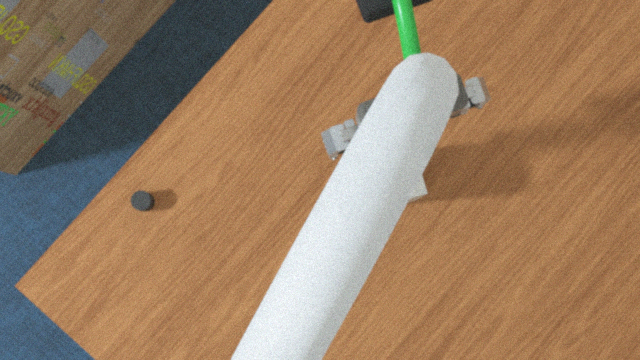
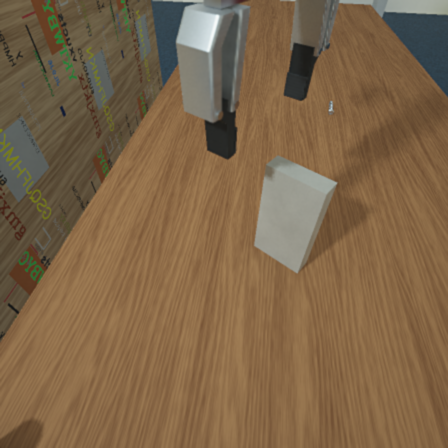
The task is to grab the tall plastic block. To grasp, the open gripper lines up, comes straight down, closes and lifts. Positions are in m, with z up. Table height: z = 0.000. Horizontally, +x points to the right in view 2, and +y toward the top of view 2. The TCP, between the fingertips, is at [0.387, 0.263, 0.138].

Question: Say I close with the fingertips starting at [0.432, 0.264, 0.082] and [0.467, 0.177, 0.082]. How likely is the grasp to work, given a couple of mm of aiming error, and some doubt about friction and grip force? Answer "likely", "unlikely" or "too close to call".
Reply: unlikely
